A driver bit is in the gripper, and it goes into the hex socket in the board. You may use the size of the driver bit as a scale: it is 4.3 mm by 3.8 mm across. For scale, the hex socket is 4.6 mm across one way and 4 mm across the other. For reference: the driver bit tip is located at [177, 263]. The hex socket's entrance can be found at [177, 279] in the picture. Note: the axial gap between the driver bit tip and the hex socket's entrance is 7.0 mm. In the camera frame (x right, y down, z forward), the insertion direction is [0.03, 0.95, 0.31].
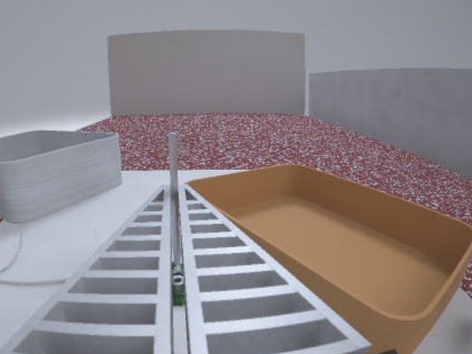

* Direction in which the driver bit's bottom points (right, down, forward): [0.03, 0.93, 0.37]
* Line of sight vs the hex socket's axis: 54 degrees
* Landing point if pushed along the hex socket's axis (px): [177, 273]
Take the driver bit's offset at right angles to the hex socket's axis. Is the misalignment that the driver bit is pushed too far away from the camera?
Yes
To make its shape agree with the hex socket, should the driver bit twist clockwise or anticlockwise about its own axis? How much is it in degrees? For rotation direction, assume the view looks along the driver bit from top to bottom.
Hard to tell from this view: somewhere between 28 degrees clockwise and 29 degrees anticlockwise. I'd look again from closer, or from another side.
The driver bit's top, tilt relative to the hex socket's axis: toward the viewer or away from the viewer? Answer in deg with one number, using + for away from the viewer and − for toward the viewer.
-3
